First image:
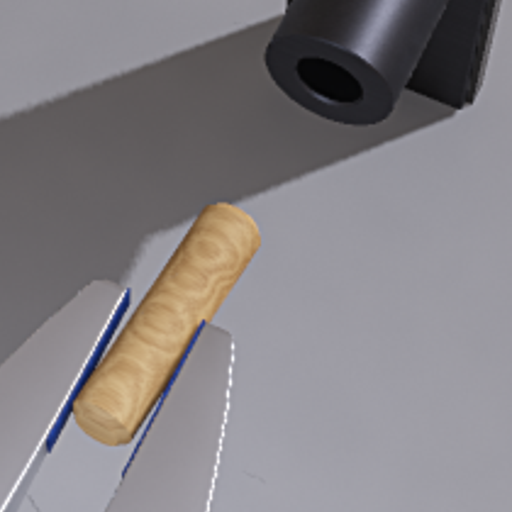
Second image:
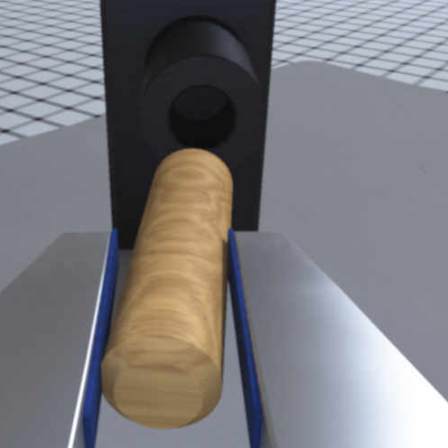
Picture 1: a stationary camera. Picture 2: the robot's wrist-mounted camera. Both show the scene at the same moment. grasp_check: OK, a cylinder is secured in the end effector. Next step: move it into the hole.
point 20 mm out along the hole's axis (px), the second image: (205,154)
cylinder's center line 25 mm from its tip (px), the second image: (181,256)
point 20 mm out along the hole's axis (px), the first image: (287,159)
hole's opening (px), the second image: (201,119)
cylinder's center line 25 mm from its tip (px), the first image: (172,316)
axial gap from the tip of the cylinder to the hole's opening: 38.4 mm
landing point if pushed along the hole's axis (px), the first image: (315,69)
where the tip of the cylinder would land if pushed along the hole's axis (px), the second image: (188,108)
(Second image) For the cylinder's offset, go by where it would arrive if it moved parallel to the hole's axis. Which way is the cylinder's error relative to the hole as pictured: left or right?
Left
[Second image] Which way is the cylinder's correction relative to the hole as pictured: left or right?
Right
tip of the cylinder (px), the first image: (236,219)
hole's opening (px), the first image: (328,82)
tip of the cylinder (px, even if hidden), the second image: (193,180)
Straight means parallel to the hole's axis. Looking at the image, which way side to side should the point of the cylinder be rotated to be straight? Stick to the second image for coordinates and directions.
Left
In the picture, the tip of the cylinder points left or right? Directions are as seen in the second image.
right
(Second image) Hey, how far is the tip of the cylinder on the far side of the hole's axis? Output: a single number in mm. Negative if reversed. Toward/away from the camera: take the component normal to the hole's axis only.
-2.9
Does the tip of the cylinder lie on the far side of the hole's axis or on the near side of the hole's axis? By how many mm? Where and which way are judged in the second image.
2.9 mm to the near side
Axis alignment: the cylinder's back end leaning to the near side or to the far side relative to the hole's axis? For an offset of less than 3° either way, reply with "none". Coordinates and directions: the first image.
none
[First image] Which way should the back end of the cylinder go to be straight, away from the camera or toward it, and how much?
Toward the camera, 2 degrees.
